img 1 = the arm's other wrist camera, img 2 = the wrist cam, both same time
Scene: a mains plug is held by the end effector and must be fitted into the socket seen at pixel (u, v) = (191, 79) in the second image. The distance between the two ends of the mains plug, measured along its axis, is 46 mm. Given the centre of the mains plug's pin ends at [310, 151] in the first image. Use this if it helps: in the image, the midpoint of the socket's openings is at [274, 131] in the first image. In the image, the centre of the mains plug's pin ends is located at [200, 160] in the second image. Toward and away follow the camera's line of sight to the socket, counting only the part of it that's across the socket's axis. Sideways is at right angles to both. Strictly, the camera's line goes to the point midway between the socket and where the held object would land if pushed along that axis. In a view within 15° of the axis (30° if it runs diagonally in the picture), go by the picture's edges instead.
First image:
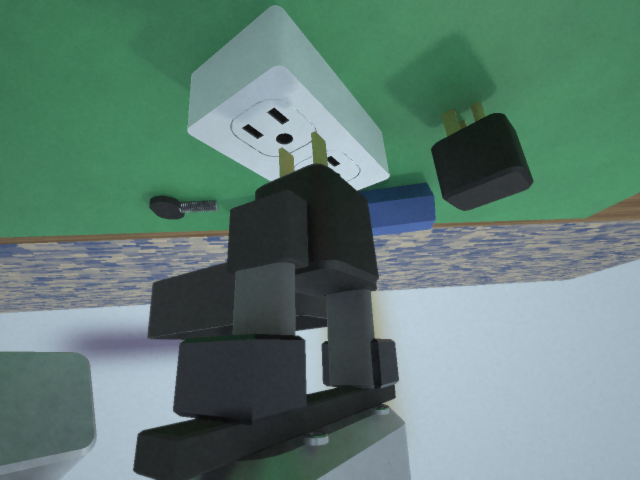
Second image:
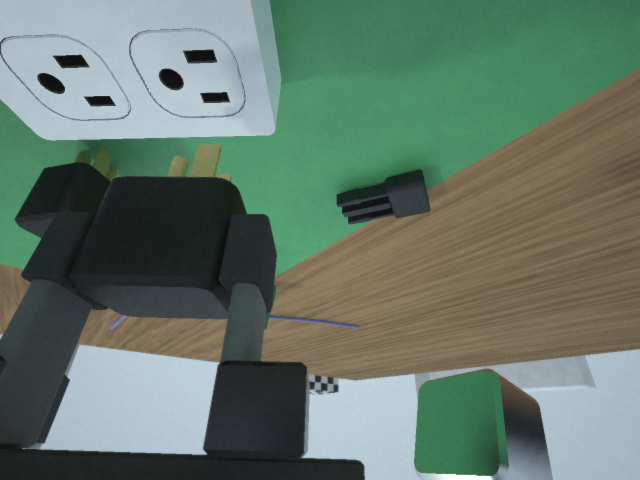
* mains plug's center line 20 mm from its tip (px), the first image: [314, 204]
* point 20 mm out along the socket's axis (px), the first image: [276, 176]
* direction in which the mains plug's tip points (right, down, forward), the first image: [-0.07, -0.94, 0.34]
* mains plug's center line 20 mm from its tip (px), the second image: [185, 214]
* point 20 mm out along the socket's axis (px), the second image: [174, 126]
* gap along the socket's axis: 17.0 mm
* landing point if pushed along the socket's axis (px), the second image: [210, 122]
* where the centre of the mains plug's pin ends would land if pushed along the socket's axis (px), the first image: [307, 111]
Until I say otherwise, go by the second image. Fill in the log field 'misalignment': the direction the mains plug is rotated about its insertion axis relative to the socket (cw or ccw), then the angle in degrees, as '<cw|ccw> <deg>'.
cw 2
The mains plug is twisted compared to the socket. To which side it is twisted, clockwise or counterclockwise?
Clockwise
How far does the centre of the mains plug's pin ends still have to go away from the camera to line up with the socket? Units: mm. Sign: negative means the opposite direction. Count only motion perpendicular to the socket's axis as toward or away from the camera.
-13.0
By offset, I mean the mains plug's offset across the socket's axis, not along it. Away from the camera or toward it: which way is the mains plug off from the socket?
away
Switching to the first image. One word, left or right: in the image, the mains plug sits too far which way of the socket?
right
